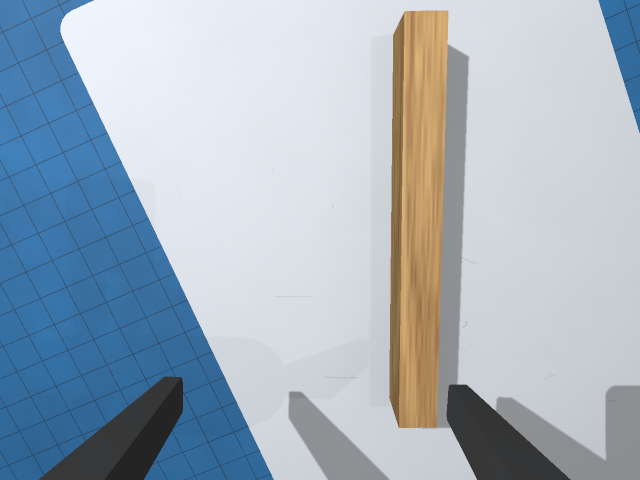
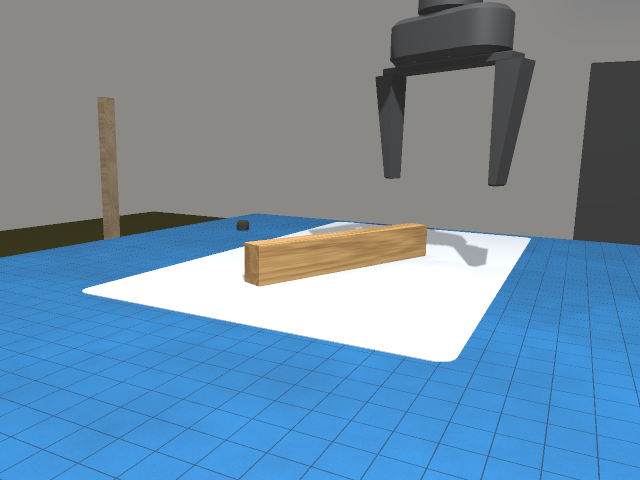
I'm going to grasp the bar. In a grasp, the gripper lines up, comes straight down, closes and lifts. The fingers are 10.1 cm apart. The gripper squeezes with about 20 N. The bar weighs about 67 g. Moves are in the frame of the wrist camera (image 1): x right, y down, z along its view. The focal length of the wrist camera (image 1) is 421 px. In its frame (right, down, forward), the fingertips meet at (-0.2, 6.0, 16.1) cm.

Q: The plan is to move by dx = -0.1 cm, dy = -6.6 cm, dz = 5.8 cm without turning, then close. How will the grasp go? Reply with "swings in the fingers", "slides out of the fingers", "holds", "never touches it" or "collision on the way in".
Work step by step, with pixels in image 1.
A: Open fingertips: (217, 225) and (412, 230)
Their height above the table: 0.8 cm
Way in: a finger hits the bar at (434, 223).
Answer: collision on the way in
